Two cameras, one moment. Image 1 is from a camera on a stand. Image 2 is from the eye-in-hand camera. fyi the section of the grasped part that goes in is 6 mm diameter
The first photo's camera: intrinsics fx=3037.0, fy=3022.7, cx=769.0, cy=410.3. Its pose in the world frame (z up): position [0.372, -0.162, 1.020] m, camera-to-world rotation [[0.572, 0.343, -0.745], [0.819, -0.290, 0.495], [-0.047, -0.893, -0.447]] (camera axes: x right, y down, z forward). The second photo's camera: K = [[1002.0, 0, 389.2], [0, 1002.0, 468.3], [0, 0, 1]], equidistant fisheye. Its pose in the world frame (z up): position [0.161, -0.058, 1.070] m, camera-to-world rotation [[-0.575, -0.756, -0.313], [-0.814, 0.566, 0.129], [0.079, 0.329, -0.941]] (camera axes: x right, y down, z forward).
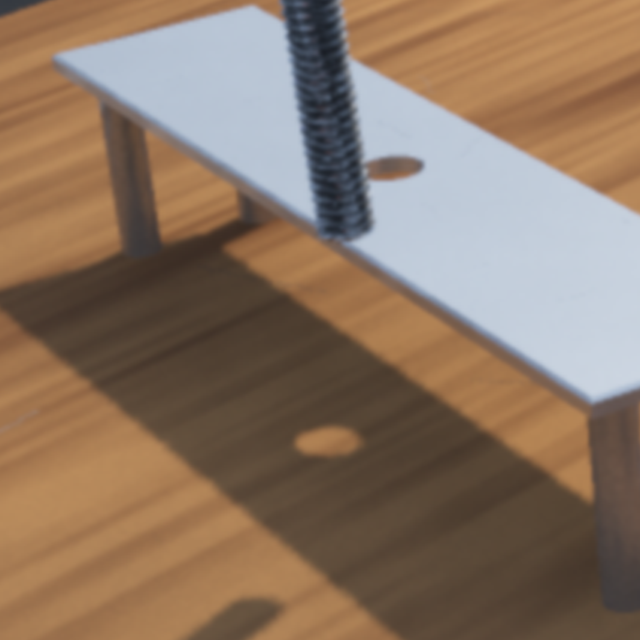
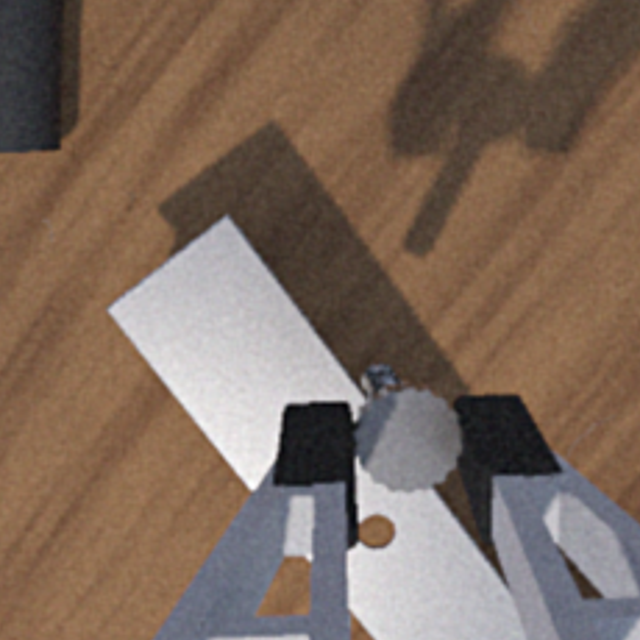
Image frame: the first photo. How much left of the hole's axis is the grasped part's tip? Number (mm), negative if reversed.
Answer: +5.2

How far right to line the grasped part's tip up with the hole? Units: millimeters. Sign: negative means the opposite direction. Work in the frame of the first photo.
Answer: +5.2

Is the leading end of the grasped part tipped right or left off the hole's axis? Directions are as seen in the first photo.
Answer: right

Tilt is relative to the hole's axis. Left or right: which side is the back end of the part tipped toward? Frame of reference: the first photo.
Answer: Left

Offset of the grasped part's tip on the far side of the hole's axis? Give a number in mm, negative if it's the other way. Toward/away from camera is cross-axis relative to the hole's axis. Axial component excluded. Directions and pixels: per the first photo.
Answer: -30.0

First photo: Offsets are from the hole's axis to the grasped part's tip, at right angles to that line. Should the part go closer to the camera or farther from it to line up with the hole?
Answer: Farther

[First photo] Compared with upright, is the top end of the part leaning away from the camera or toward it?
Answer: toward

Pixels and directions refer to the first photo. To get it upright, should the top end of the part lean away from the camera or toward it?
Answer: away
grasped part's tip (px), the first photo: (346, 230)
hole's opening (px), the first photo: (390, 168)
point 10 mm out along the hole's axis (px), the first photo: (381, 81)
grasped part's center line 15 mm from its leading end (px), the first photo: (324, 90)
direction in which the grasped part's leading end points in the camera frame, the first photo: [0.07, 0.87, 0.49]
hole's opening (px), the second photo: (376, 532)
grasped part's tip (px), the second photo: (379, 380)
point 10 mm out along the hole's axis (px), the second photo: (380, 554)
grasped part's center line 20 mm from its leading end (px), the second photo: (391, 405)
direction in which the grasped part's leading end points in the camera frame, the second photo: [-0.10, -0.28, 0.95]
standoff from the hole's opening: 5.8 mm
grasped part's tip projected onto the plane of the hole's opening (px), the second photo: (376, 372)
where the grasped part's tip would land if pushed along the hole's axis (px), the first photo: (352, 283)

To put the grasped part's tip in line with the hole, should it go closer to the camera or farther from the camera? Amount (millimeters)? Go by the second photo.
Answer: 29.8 mm farther
